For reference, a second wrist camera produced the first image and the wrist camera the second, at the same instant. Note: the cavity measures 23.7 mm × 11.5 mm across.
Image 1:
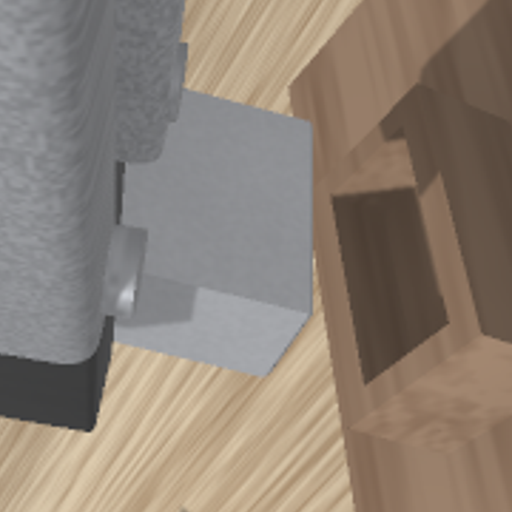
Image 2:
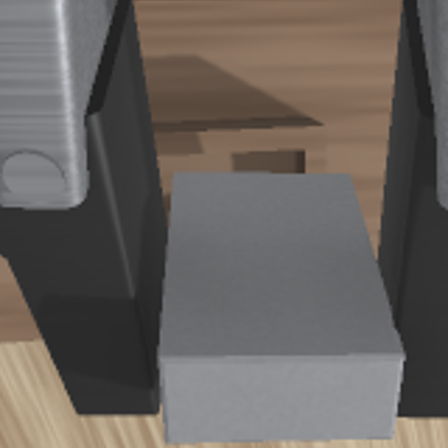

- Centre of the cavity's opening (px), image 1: (383, 252)
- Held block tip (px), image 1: (293, 247)
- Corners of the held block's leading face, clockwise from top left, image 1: (313, 130), (313, 314), (271, 371), (276, 193)
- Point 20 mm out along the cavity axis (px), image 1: (204, 191)
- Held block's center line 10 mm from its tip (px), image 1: (186, 221)
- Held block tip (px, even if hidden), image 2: (261, 208)
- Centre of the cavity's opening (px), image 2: (223, 195)
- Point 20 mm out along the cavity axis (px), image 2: (245, 227)
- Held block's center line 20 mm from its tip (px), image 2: (269, 285)
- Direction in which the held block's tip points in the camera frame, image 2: [-0.09, -0.63, 0.77]
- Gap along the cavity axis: 11 mm
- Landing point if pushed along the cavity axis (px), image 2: (248, 192)
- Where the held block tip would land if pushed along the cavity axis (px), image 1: (391, 280)

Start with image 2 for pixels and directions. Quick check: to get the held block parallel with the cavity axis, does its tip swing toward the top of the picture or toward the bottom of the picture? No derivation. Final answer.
Down

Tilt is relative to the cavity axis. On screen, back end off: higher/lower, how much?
Lower, 13°

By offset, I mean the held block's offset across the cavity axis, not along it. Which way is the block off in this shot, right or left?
It's off to the right.

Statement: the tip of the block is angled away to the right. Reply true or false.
true

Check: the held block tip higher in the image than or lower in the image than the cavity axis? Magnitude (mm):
0 mm

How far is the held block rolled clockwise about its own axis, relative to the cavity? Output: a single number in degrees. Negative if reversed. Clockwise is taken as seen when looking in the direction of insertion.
+1

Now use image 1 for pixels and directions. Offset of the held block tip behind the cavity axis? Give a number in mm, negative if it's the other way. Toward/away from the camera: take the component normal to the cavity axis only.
-3

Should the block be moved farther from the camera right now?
Yes
